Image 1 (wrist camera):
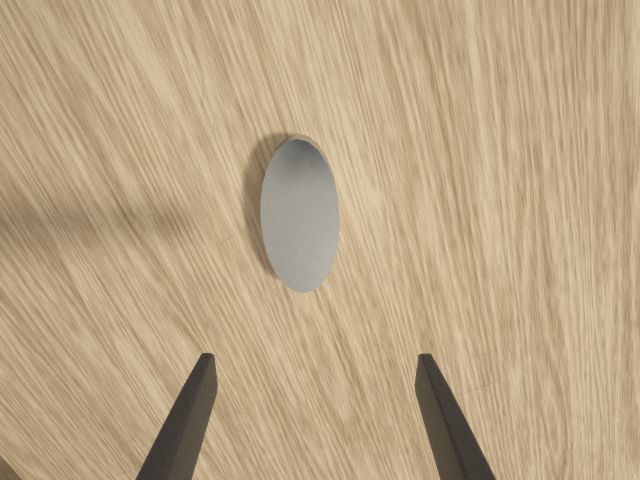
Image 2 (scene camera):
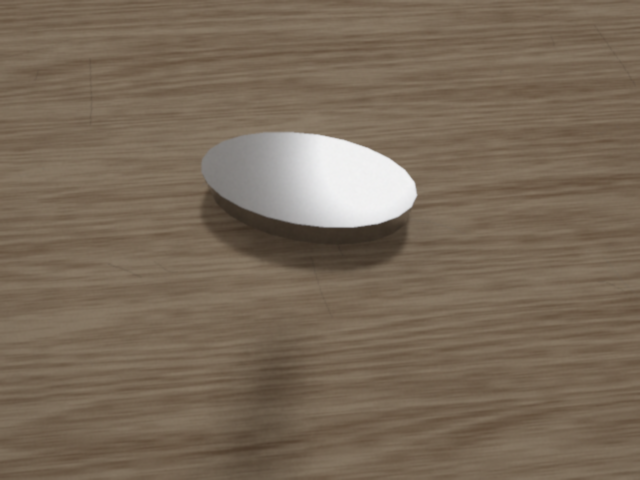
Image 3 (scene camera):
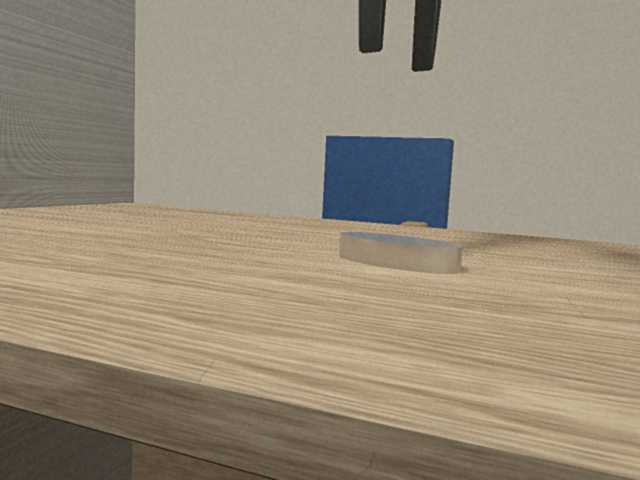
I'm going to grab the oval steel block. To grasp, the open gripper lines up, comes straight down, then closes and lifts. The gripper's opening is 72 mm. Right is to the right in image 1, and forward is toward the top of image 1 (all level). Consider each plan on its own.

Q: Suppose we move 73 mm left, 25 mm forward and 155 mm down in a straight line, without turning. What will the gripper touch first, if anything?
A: The oval steel block

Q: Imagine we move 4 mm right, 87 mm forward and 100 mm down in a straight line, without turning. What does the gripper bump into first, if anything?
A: Nothing

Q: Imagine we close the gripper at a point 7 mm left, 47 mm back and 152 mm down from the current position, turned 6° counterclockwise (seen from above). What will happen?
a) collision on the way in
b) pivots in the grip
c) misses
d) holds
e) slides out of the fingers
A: e

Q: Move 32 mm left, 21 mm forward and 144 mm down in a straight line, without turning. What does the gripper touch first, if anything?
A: The oval steel block

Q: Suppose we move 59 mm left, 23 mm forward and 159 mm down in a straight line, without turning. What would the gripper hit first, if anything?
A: The oval steel block

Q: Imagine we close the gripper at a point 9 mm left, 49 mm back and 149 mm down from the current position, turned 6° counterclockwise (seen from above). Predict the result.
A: It slips out of the fingers as they lift.

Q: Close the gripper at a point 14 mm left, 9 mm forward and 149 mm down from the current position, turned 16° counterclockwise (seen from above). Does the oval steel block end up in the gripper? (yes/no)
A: yes

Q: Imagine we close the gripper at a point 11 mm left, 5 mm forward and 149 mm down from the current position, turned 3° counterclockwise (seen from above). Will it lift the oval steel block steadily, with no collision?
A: Yes.

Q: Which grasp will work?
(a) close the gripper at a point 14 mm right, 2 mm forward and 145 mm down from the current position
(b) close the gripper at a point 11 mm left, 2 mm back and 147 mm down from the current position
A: (b)

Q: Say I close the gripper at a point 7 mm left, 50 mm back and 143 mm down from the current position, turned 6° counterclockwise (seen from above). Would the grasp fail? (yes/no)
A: yes

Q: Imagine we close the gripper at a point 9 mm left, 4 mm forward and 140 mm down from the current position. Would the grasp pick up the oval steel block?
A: Yes.

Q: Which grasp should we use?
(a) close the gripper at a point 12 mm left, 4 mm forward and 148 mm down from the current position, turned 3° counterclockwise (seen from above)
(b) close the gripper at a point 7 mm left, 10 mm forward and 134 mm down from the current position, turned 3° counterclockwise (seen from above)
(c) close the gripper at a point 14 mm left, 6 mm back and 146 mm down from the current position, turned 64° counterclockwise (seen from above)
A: (a)

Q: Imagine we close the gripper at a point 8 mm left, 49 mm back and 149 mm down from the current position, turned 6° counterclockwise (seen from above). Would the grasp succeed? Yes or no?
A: No
